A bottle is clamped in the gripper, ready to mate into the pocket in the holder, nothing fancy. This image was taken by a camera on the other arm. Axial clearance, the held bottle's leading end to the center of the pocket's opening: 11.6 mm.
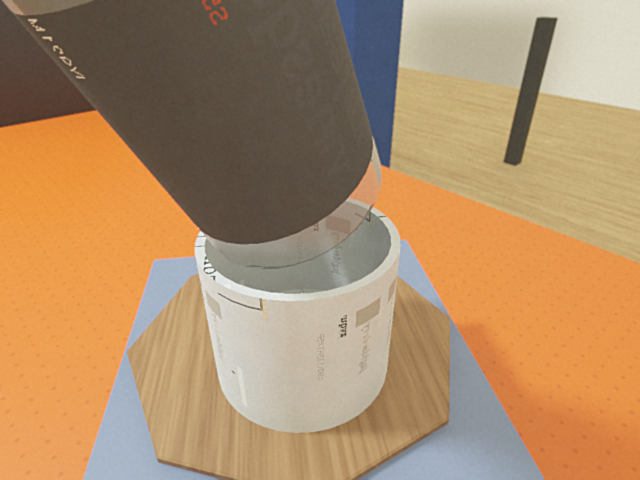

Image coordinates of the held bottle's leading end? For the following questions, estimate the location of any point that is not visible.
(292, 194)

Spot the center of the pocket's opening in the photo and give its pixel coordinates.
(298, 235)

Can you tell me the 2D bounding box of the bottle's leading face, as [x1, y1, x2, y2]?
[215, 136, 375, 266]

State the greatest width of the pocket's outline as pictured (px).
186 px

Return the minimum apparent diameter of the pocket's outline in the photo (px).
99 px

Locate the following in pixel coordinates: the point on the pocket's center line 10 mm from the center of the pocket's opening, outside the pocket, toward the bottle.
(297, 206)

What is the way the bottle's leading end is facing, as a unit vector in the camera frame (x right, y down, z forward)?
[0.30, 0.58, 0.76]

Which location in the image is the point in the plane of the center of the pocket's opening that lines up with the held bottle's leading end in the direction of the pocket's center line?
(293, 228)

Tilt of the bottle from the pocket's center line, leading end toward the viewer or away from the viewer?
Away

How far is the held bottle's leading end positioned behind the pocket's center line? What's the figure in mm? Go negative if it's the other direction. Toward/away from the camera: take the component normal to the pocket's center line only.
5

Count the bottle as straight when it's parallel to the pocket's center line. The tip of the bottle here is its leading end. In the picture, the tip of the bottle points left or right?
right
